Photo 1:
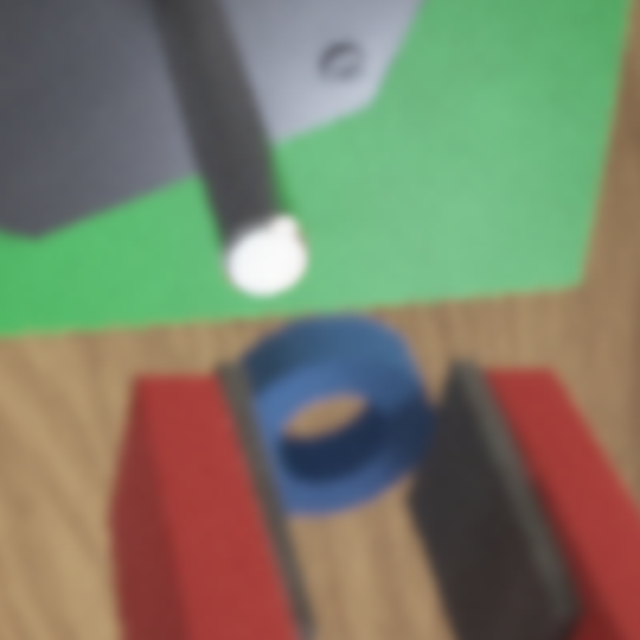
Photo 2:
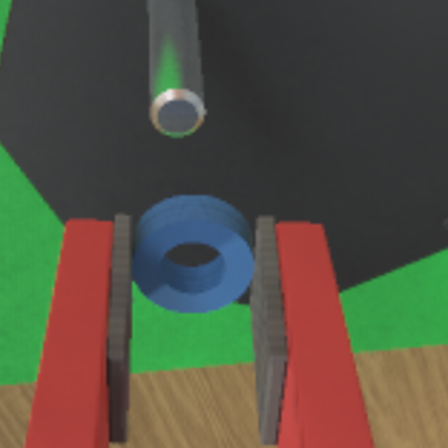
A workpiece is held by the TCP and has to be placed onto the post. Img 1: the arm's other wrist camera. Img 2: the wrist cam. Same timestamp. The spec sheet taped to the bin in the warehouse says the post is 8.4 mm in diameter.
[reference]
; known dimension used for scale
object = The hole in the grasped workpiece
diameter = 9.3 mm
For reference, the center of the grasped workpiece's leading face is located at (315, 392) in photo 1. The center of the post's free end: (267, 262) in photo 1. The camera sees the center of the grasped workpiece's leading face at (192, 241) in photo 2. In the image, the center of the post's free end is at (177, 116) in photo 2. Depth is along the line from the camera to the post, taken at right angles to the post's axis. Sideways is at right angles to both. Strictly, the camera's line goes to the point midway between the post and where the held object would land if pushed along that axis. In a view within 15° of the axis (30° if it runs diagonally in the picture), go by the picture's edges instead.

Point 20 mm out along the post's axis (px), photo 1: (309, 407)
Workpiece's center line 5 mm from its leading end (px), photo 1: (329, 434)
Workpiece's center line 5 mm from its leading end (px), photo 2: (192, 264)
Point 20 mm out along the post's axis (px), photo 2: (181, 192)
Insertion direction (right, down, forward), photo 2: [-0.03, -0.70, 0.72]
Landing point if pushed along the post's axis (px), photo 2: (186, 147)
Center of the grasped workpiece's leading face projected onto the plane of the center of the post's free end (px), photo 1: (261, 215)

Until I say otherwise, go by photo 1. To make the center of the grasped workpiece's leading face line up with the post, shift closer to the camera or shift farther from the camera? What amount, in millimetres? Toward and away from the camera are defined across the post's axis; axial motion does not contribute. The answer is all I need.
Farther, 6 mm

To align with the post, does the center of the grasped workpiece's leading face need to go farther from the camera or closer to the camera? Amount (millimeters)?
Farther, 6 mm

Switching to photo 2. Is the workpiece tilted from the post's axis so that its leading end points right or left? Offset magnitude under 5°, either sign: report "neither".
neither

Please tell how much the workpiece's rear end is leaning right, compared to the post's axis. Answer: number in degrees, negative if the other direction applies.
-2
